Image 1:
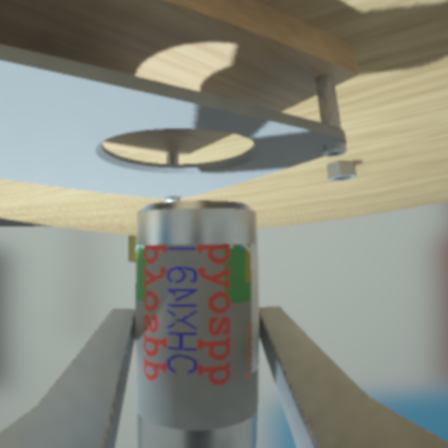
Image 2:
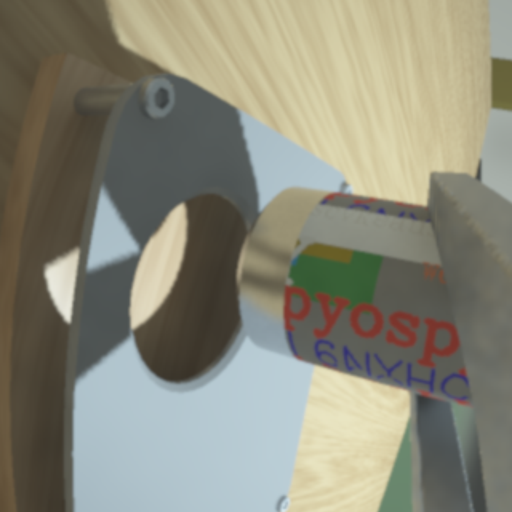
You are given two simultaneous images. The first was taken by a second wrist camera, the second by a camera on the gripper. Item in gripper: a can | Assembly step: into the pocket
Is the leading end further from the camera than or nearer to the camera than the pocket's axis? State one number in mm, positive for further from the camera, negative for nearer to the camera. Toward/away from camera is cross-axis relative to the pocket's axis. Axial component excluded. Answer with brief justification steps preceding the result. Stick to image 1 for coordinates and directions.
Image 1: leading end at [196, 207], pocket at [177, 155]
Image 2: leading end at [277, 267], pocket at [207, 292]
Let g be the gap along the axis, d the offset away from image 1's camera, and s the offset to the right in image 1
s ≈ 4.6 mm
In image 1 it looks 13.3 mm out along the axis: 0.96 g + 0.27 d - 0.01 s = 13.3
In image 2 it looks -8.1 mm across the axis (down is positive): -0.67 d - 0.75 s = -8.1
Solving: g = 12.0 mm, d = 6.9 mm
Answer: 6.9

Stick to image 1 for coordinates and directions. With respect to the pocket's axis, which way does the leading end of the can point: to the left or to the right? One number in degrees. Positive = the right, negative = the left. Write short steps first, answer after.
Leading end at [196, 207]
50 mm back along its center line: [197, 397]
If it were straight, that would be at [197, 399]
The difference has a component of 0.1 px to the right
At about 4.05 px/mm, that's 0.1 / 4.05 = 0.0 mm
Its rear end leans asin(0.0 / 50) = 0° that way
Answer: 0

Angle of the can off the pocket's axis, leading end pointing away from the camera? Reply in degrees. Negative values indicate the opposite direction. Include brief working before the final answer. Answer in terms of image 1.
Leading end at [196, 207]
50 mm back along its center line: [197, 397]
If it were straight, that would be at [197, 399]
The difference has a component of 1.4 px further from the camera
At about 1.21 px/mm, that's 1.4 / 1.21 = 1.2 mm
Its rear end leans asin(1.2 / 50) = 1° that way, so its leading end points nearer to the camera
Answer: -1

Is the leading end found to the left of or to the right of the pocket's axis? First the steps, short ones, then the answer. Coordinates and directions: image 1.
Leading end at [196, 207], pocket at [177, 155]
Gap along the axis ≈ 11.9 mm
Pushed straight in, it lands at [196, 162]
Its miss has a component of 18.1 px to the right
Scale that way ≈ 3.97 px/mm
Offset = 18.1 / 3.97 = 4.6 mm
Answer: Right

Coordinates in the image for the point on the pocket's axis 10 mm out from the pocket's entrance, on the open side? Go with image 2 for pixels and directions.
[250, 305]

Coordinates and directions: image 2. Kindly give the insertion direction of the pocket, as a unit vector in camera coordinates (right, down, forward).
[-0.92, -0.21, 0.34]

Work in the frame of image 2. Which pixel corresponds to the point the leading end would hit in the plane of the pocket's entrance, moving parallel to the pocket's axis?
[226, 254]
